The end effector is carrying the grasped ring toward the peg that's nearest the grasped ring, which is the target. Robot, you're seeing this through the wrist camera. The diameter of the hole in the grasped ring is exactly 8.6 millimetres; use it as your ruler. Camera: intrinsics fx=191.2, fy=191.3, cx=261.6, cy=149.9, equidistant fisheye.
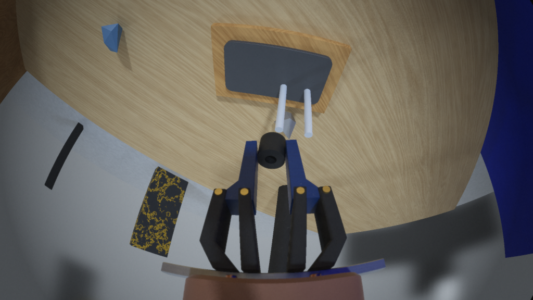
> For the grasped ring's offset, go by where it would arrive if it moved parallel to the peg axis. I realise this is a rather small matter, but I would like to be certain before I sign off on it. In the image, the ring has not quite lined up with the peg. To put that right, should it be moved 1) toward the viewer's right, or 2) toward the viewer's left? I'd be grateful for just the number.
1
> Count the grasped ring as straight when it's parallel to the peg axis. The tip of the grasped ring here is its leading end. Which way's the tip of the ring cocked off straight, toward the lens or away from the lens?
Away
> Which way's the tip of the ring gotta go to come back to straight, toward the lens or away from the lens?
Toward
